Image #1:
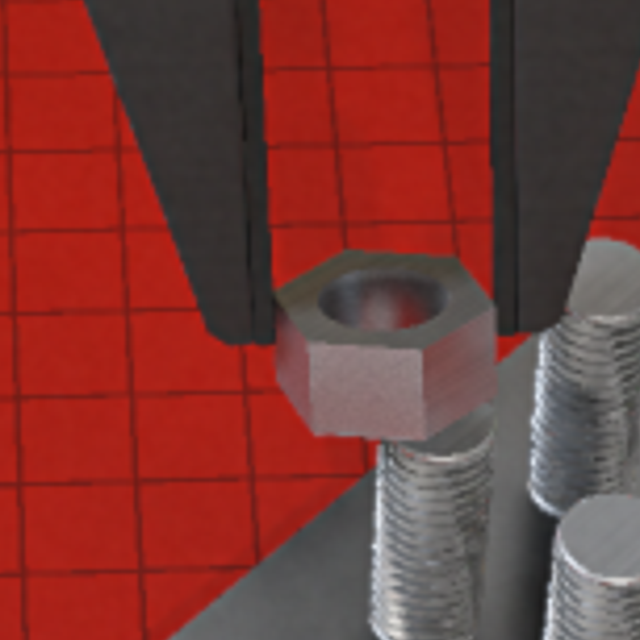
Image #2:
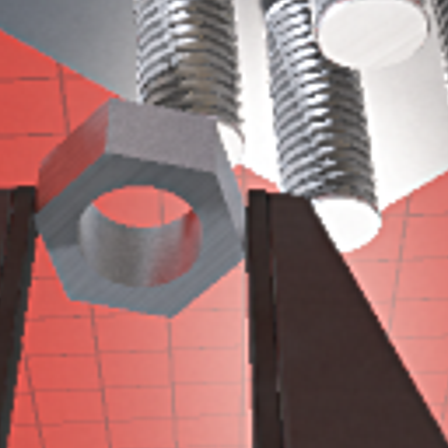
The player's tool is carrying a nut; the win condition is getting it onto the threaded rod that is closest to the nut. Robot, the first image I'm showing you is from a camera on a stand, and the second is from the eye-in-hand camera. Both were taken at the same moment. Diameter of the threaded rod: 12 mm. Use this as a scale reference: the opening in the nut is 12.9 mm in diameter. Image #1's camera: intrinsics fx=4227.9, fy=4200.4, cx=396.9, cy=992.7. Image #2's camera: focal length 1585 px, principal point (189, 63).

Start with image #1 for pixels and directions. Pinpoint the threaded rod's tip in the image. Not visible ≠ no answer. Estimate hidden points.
(440, 415)

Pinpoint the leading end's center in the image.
(385, 390)

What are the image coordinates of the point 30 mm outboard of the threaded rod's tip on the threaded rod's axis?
(456, 202)

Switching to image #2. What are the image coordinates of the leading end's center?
(143, 179)

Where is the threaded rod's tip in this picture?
(193, 151)

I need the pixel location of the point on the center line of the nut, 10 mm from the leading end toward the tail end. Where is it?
(140, 236)

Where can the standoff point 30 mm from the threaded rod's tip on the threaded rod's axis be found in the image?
(207, 401)

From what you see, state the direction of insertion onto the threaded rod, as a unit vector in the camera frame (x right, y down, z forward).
[-0.05, -0.77, 0.64]

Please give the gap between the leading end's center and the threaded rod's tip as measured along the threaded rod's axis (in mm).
3.6

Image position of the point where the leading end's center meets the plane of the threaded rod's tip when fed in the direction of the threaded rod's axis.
(142, 151)

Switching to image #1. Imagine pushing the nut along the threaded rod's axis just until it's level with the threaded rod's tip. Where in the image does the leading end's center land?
(384, 414)

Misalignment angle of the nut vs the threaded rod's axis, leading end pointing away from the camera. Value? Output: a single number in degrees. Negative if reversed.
-18

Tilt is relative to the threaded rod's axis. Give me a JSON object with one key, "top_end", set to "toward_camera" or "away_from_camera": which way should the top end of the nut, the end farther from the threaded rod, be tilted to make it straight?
{"top_end": "toward_camera"}

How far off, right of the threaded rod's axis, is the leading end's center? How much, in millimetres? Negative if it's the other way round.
-5.5

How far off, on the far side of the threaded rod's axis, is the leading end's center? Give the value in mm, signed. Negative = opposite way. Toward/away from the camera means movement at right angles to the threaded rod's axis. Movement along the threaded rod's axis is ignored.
-0.4
